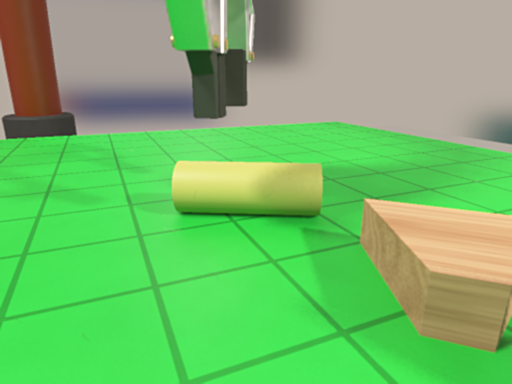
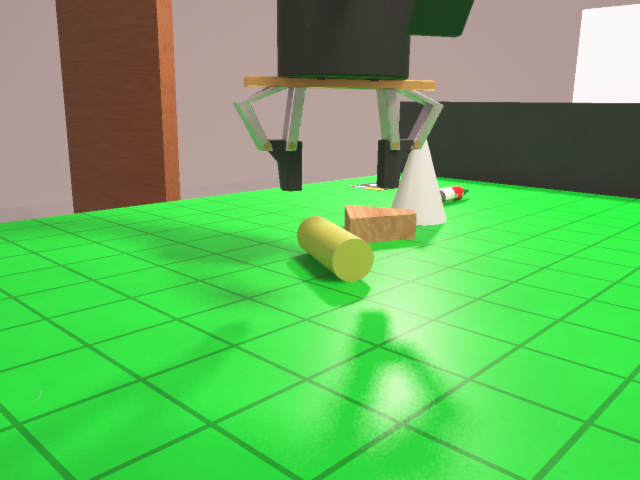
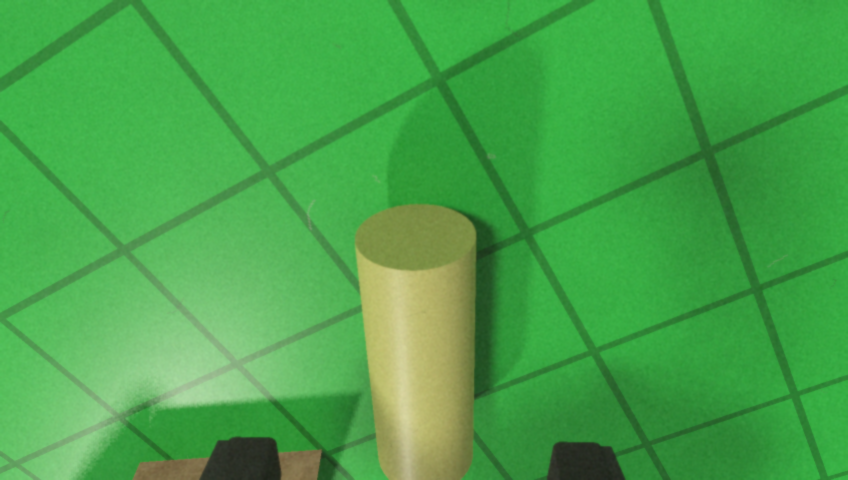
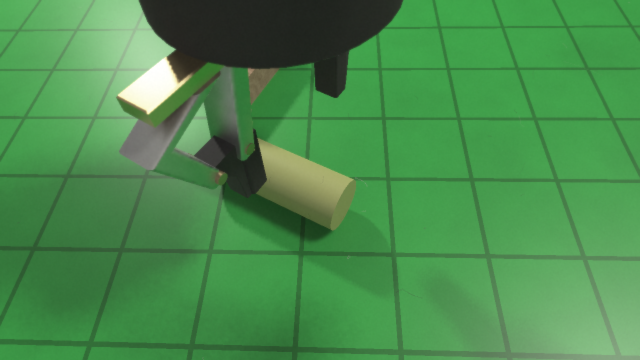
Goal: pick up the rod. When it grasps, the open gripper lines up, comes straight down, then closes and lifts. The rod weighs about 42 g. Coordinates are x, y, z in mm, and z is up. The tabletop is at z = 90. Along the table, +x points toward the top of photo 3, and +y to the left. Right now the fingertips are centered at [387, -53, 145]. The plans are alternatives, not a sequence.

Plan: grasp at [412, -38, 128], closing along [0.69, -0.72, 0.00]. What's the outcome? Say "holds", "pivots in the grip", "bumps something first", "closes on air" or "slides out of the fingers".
closes on air

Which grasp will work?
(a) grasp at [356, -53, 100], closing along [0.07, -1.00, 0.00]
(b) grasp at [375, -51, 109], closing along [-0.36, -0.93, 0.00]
(a)

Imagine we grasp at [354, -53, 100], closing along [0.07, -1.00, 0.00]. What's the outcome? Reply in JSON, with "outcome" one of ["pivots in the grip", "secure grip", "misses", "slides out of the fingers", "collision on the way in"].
{"outcome": "secure grip"}

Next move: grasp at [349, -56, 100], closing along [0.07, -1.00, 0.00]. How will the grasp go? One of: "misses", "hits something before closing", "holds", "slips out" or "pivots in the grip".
holds

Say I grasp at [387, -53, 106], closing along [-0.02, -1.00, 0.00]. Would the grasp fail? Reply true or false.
false

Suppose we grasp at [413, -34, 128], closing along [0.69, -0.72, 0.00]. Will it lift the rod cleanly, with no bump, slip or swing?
No

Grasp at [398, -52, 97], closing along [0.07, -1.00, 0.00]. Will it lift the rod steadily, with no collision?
Yes

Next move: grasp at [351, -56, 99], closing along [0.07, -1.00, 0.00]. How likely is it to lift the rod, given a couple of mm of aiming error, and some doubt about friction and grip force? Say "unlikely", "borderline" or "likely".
likely

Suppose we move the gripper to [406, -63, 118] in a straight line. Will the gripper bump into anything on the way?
No
